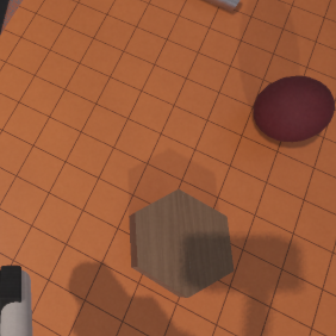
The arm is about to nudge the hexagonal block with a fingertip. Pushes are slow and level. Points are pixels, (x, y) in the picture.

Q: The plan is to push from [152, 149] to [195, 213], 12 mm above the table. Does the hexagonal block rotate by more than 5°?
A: Yes
